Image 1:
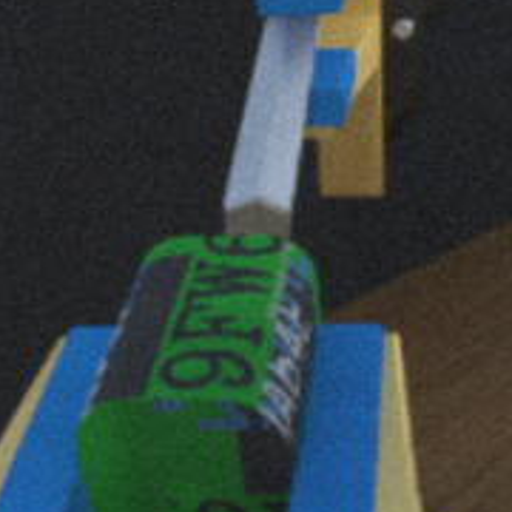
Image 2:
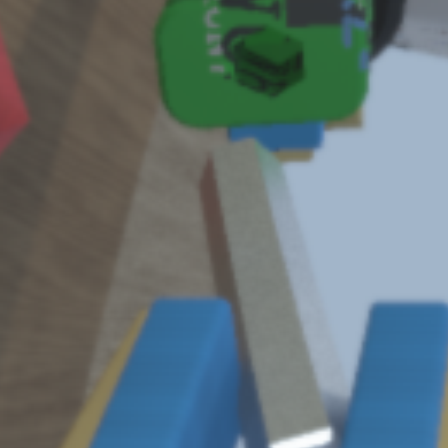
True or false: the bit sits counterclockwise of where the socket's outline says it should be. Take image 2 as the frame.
False.
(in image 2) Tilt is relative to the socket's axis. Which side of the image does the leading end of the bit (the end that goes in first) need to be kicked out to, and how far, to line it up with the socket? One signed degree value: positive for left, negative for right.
-11.0°
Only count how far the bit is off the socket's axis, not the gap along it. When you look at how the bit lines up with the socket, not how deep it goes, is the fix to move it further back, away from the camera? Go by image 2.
No
